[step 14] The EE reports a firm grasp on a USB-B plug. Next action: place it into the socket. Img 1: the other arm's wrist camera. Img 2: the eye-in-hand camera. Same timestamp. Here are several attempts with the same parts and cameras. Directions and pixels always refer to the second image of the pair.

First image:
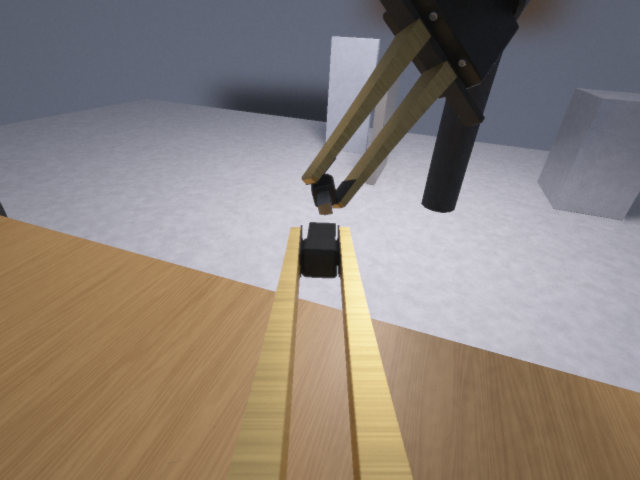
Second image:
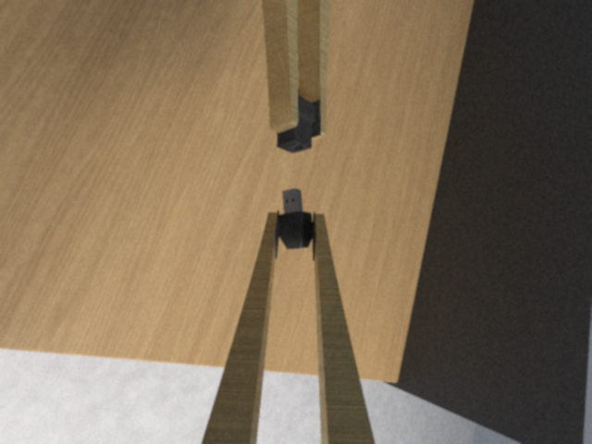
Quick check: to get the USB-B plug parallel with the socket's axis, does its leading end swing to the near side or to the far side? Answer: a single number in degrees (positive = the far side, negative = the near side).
0
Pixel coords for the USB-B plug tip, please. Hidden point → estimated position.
(292, 190)
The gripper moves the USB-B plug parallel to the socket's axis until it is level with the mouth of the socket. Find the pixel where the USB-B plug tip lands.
(294, 147)
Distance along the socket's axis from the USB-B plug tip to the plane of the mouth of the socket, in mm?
22.6 mm

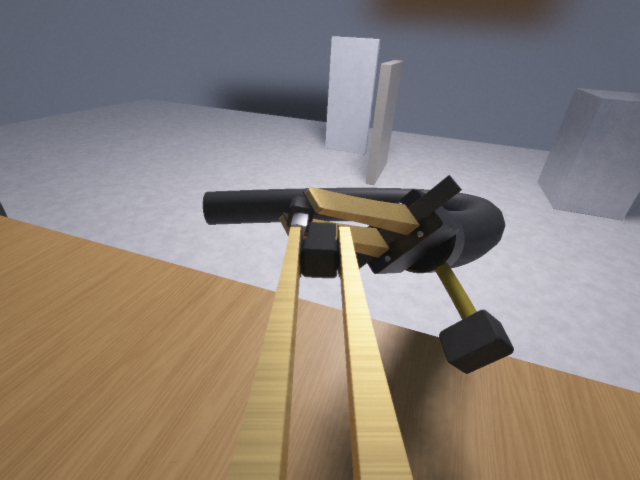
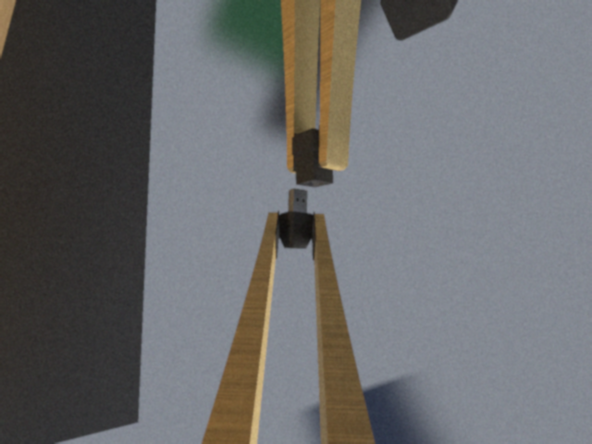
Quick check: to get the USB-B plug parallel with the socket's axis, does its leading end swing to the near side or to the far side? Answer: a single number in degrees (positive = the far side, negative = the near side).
-3
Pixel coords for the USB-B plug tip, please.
(296, 190)
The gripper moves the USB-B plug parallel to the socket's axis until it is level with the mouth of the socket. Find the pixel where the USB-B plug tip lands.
(296, 187)
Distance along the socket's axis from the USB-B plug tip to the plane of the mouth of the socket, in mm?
1.2 mm
